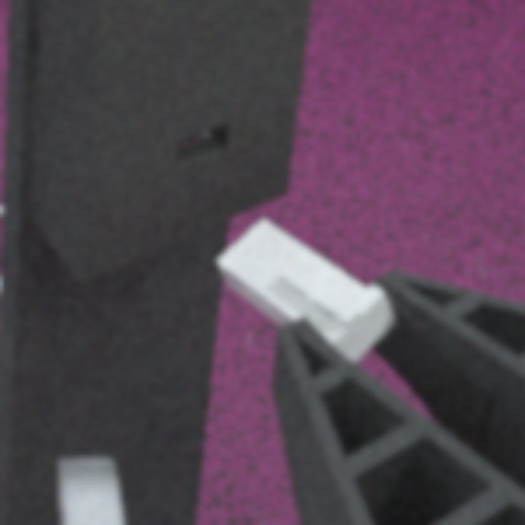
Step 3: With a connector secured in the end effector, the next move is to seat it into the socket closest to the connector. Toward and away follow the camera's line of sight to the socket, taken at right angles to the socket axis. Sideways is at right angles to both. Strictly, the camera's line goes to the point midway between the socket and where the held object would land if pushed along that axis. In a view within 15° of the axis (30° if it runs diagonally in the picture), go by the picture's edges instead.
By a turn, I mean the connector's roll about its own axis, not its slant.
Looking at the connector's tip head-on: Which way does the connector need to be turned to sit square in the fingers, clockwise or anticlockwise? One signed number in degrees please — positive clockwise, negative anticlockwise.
-20

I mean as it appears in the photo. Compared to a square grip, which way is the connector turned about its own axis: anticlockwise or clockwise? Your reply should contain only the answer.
anticlockwise
